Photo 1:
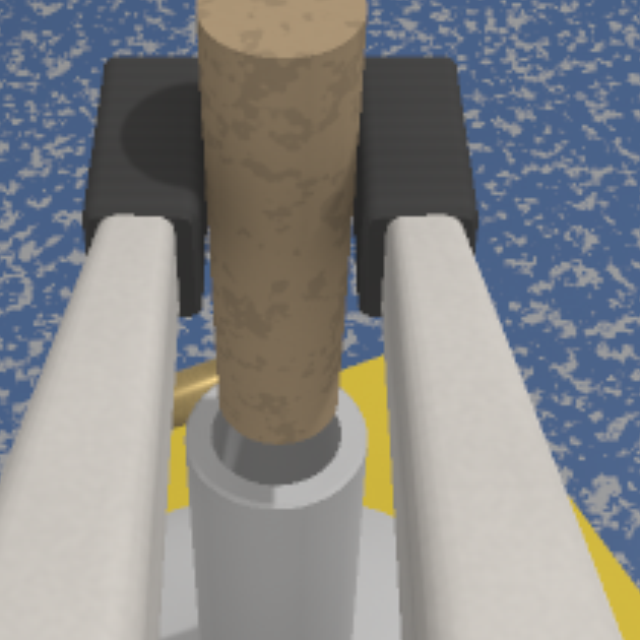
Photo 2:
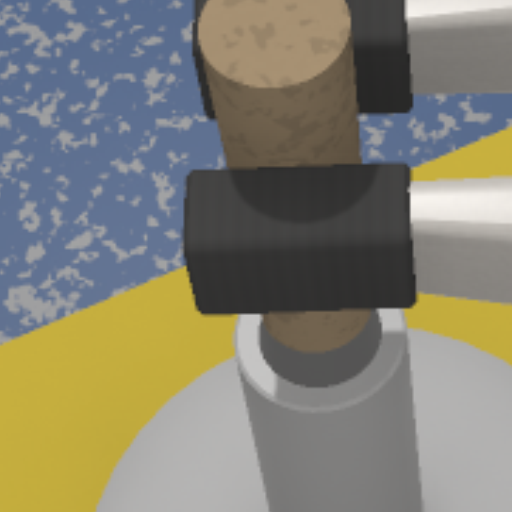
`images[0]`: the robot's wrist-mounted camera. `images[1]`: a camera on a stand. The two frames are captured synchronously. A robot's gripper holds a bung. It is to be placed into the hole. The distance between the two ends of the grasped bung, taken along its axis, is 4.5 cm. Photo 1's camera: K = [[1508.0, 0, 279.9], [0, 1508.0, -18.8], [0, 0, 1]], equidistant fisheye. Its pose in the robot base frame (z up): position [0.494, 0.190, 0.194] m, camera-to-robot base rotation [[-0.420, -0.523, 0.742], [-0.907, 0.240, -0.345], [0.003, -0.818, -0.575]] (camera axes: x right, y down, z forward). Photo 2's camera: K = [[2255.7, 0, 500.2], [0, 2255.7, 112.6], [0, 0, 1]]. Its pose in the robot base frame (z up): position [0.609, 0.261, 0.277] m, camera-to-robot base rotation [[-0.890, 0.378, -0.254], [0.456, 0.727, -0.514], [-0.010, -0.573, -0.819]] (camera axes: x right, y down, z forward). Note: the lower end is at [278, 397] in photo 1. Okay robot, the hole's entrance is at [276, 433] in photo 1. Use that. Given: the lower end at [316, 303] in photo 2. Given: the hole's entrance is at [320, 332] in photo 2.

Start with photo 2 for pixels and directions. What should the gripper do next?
It's lined up and straight, so push it straight in.
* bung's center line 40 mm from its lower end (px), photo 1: [281, 60]
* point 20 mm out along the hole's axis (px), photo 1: [276, 292]
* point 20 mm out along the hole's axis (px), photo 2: [304, 227]
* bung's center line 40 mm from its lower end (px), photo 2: [279, 62]
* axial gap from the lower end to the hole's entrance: 0.55 cm
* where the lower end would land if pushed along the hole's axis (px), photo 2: [320, 330]
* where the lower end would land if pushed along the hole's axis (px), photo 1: [278, 433]
